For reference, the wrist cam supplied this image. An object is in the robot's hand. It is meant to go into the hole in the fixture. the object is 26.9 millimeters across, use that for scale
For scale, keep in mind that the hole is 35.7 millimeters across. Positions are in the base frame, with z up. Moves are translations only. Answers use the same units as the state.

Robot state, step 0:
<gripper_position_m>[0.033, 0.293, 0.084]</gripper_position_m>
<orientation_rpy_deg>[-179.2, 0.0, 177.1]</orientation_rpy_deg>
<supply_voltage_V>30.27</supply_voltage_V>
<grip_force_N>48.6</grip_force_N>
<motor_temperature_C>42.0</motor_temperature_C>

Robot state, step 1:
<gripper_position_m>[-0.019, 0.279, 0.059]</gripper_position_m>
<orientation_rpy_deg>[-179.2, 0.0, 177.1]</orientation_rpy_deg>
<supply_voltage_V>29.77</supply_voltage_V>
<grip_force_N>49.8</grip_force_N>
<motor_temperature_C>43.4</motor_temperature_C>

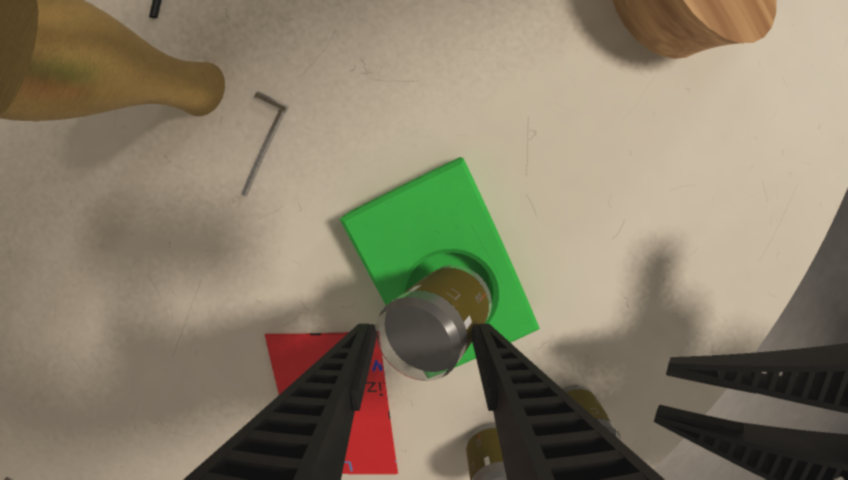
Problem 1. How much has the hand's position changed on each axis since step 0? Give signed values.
[-0.052, -0.014, -0.025]
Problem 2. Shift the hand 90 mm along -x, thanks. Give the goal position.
[-0.109, 0.279, 0.059]
